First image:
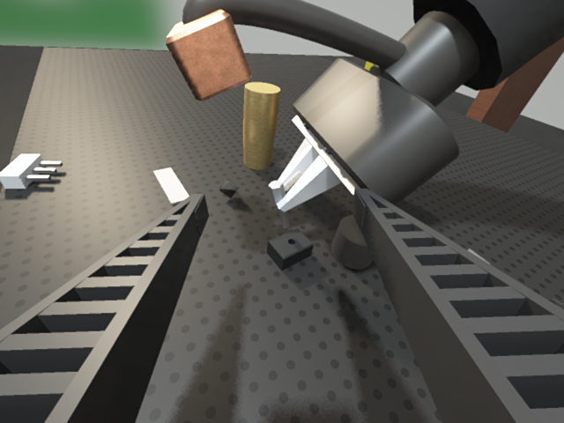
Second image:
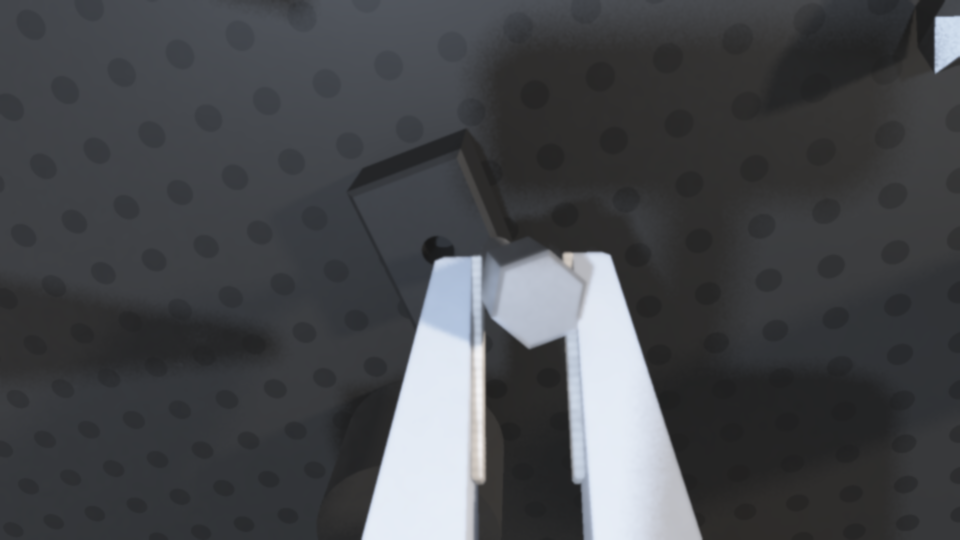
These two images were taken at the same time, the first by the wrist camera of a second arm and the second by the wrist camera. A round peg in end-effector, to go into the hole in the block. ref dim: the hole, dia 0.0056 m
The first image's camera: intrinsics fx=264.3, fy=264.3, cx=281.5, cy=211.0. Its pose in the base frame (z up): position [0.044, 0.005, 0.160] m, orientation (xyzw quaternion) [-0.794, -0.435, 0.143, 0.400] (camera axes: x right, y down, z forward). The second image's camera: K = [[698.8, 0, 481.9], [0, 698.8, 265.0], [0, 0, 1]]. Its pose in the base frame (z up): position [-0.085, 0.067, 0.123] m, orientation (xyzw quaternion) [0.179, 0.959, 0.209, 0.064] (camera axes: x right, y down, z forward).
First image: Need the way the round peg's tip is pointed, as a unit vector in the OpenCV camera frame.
[0.20, 0.79, 0.58]

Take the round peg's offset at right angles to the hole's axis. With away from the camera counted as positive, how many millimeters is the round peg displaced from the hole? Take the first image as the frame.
8.2 mm

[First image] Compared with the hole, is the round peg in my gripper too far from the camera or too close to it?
It's too far from the camera.

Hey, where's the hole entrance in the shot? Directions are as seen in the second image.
(438, 251)

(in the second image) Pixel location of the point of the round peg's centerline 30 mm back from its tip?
(527, 287)

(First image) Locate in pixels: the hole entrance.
(291, 241)

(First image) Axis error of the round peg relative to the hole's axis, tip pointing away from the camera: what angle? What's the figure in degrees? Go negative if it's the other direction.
-1

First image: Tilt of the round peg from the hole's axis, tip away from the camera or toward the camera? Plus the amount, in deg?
toward, 1 deg

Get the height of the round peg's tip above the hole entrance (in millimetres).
7.3 mm

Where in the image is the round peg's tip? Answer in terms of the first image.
(285, 225)

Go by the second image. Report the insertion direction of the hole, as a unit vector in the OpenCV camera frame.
[0.05, -0.42, 0.90]

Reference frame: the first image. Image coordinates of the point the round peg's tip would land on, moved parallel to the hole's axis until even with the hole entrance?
(284, 232)

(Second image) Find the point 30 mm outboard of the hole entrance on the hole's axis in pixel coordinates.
(413, 343)

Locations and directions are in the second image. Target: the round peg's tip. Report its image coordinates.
(496, 253)

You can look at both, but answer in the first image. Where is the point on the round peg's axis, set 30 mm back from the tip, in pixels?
(277, 193)

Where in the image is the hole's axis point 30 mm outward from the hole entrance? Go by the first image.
(297, 211)

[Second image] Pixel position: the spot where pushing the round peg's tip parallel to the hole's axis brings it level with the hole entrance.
(498, 236)

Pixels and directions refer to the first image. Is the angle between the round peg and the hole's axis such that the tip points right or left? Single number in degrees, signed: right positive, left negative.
19

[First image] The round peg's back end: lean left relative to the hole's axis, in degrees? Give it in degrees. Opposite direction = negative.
19
